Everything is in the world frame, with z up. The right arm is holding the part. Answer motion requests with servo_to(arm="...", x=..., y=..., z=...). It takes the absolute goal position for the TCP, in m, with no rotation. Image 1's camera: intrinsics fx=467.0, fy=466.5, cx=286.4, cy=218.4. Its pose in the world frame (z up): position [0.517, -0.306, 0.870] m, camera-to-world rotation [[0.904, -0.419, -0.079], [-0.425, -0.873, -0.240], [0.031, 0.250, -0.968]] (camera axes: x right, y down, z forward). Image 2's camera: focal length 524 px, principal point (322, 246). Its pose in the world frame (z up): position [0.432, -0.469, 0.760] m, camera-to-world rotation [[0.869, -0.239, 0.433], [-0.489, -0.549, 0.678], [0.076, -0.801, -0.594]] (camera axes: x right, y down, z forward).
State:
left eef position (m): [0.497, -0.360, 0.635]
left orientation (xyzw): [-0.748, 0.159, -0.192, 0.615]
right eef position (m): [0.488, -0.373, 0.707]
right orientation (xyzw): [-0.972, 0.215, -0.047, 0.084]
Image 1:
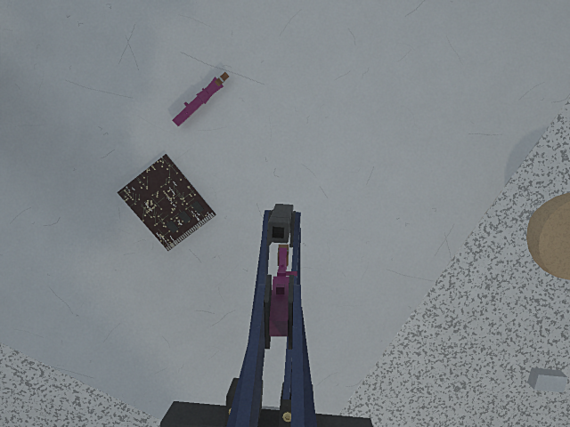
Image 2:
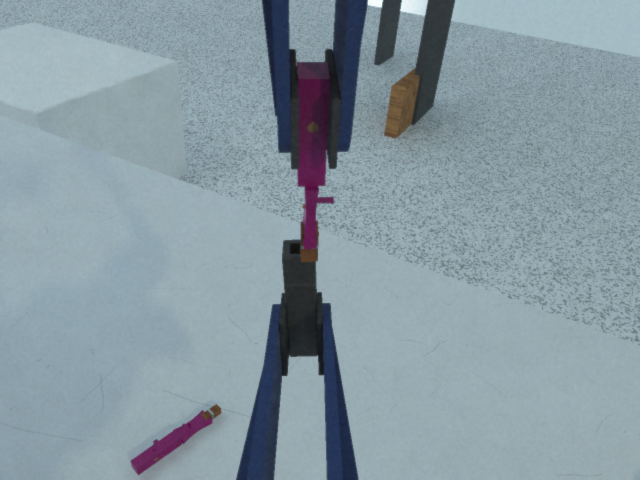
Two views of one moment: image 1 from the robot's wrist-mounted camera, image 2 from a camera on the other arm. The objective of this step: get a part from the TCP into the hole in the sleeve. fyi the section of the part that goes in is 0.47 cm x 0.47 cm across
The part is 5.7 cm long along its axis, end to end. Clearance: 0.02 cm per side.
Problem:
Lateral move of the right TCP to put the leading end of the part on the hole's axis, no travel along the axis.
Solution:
servo_to(arm="right", x=0.489, y=-0.366, z=0.707)
